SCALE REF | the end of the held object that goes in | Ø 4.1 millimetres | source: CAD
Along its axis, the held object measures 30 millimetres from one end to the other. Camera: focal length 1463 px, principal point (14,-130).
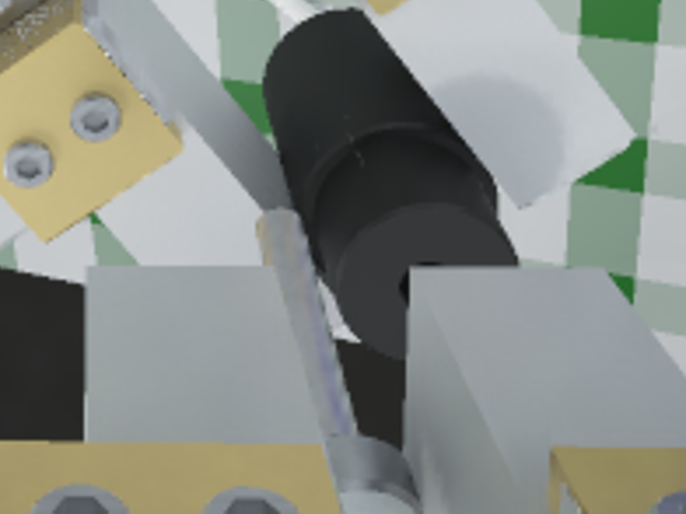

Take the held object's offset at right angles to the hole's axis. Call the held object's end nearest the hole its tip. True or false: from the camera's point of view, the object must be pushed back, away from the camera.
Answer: True
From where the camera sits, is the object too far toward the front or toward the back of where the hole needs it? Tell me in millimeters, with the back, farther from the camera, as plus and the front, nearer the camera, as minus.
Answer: -14.9 mm
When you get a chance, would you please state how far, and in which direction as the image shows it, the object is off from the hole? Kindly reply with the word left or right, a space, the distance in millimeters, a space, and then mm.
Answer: left 10.8 mm
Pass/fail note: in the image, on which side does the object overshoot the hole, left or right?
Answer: Left
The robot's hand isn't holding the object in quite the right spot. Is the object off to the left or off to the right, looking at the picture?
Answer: It's off to the left.
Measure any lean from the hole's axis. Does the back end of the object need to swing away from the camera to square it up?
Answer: No
